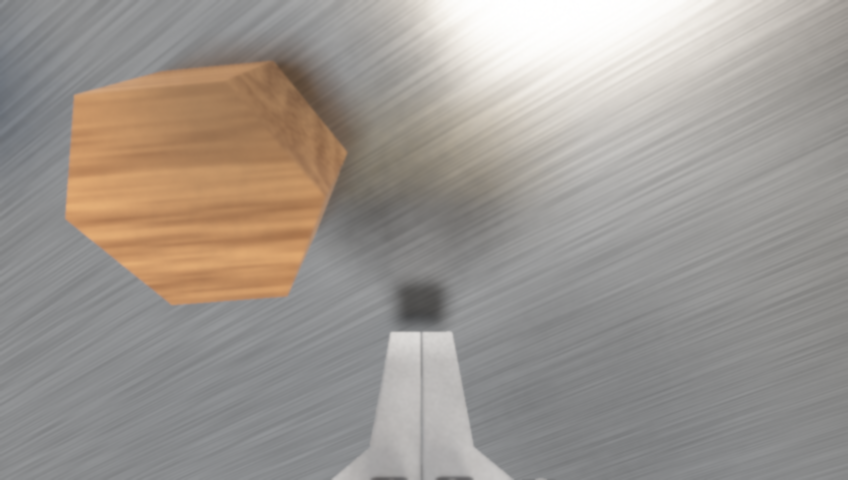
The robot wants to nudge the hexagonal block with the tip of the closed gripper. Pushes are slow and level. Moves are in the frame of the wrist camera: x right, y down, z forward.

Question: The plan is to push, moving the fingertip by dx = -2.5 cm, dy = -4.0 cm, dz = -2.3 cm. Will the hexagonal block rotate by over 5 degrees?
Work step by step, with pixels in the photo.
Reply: The push goes from (421, 356) to (304, 196).
In the photo, it goes mostly up.
The center of mass is at (223, 181). Projected to the push's height, it's at (226, 178).
The push's line passes right of the center of mass.
Pushing up, right of the center of mass, turns it counterclockwise.
Answer: Yes.
